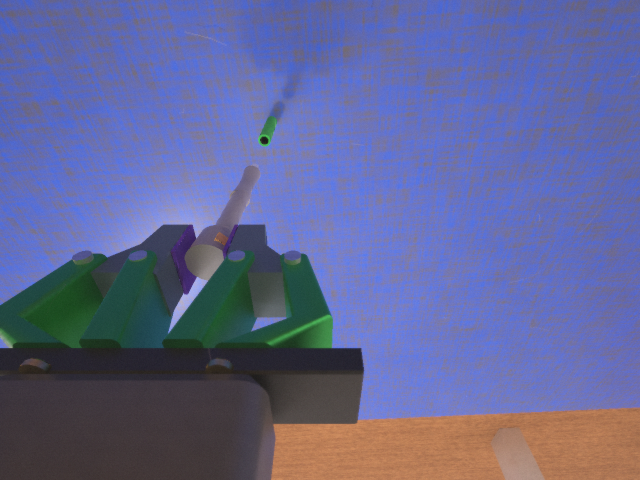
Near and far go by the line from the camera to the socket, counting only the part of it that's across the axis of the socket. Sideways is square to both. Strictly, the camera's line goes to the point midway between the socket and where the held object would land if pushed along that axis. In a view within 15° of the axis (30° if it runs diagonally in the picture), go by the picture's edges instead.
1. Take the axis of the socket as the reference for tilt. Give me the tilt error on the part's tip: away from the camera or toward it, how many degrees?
Away from the camera, 2°

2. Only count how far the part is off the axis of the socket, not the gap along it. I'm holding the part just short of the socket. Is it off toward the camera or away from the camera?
It's off away from the camera.

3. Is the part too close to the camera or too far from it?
Too far

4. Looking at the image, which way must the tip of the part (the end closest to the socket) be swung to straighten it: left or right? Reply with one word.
left
